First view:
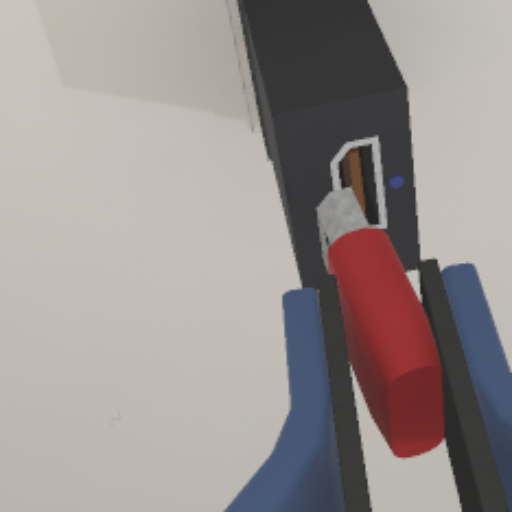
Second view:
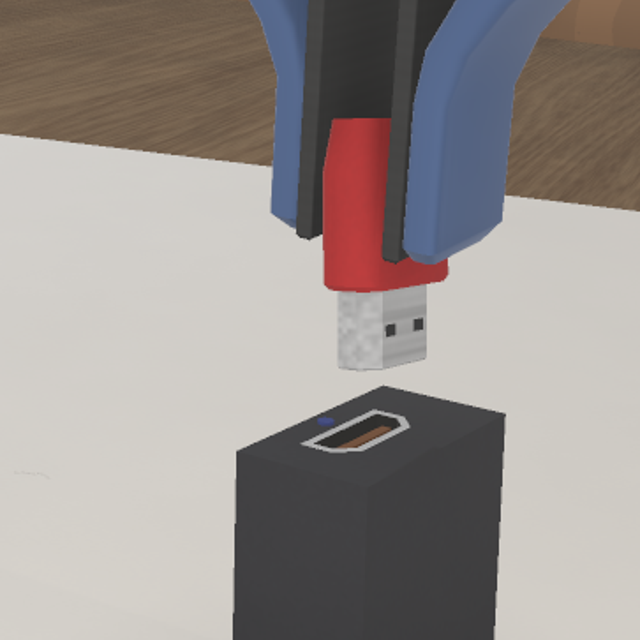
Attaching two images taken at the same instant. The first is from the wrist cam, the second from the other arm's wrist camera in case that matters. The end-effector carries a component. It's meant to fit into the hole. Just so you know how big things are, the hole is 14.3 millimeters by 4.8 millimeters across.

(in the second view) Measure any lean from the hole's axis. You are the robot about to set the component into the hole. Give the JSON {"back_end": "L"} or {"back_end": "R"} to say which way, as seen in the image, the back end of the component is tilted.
{"back_end": "L"}
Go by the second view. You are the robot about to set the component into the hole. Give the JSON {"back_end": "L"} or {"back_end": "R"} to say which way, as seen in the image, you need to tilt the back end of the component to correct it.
{"back_end": "R"}
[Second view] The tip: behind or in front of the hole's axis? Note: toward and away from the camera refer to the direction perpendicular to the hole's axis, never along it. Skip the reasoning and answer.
In front
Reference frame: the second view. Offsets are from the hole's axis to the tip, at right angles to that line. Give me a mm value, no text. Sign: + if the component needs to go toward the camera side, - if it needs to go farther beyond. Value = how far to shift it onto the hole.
-5
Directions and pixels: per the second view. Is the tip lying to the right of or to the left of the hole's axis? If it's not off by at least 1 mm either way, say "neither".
Right
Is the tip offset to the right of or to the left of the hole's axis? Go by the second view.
Right
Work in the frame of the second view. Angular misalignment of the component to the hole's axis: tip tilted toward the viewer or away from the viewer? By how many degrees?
8° toward
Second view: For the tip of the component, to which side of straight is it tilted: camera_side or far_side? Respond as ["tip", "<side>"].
["tip", "camera_side"]
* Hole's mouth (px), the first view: (358, 188)
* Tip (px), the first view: (336, 229)
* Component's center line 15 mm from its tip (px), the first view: (377, 320)
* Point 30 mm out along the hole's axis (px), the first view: (415, 355)
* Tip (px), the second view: (387, 363)
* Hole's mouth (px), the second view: (362, 432)
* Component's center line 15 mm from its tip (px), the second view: (387, 231)
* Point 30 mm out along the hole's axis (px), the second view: (371, 183)
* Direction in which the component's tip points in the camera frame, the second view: [0.01, 1.00, 0.03]
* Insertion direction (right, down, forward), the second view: [-0.01, 0.98, 0.18]
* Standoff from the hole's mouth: 10 mm
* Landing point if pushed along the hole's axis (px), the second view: (384, 447)
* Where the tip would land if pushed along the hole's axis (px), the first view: (322, 179)
